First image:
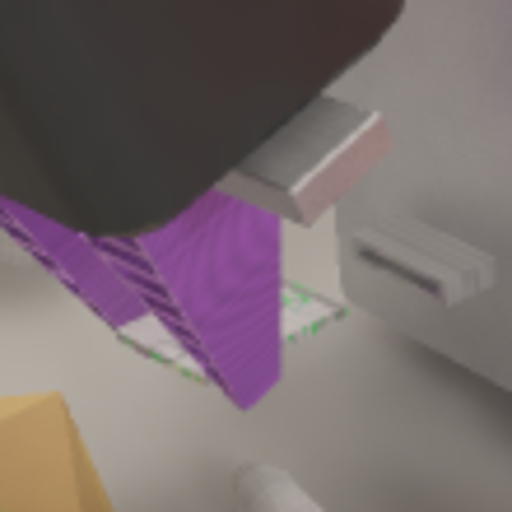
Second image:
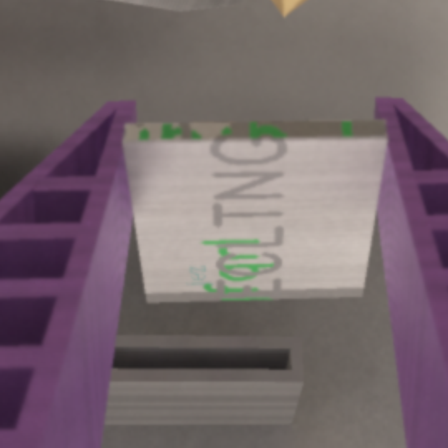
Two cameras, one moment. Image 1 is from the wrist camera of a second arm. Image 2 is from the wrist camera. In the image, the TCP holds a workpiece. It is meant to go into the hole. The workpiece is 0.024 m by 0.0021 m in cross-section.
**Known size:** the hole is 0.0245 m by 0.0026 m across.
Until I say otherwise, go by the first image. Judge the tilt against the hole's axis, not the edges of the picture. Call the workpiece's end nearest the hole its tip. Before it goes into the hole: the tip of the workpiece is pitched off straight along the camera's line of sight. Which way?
Away from the lens

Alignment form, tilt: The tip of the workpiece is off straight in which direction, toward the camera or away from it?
The tip is off straight by 5° away from the camera.

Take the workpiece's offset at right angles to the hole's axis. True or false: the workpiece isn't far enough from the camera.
False

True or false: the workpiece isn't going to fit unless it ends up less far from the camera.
True

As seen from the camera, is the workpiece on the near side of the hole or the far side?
far

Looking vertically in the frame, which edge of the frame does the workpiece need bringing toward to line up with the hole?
The bottom edge

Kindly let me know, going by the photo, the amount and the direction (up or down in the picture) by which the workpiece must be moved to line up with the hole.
Down, 3.6 mm

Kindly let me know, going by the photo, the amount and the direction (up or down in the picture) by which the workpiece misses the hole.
Up, 3.6 mm

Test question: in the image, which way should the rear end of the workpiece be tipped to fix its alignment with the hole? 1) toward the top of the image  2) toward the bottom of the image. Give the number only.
1

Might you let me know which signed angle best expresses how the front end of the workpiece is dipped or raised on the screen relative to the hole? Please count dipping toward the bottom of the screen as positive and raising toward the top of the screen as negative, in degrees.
-2°
